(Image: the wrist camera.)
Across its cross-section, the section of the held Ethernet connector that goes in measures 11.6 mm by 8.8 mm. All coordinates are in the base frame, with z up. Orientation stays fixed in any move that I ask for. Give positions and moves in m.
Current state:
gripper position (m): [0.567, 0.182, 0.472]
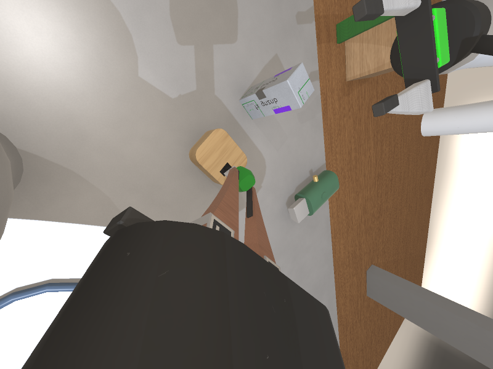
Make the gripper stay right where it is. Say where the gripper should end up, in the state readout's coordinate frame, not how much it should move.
[0.567, 0.182, 0.472]
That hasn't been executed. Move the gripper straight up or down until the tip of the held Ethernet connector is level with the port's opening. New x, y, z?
[0.567, 0.182, 0.461]
